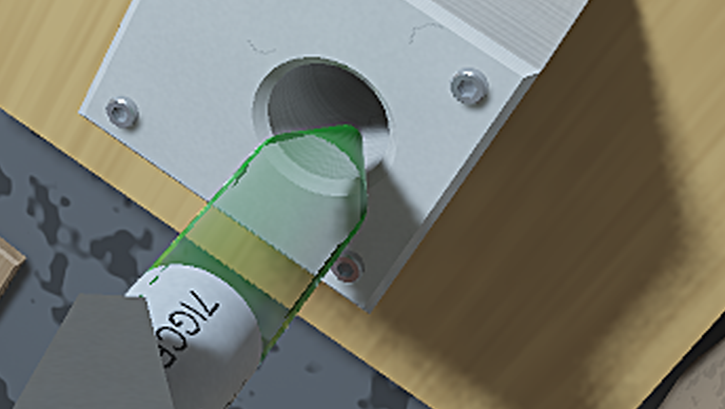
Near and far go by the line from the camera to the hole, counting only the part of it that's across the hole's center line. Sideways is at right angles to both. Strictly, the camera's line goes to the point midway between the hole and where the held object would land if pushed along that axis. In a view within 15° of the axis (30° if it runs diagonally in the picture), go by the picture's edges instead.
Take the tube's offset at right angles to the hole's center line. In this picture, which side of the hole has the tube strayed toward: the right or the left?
It has strayed toward the right.
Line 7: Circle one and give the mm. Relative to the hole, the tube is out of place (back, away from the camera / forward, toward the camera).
Forward, toward the camera, 2.4 mm
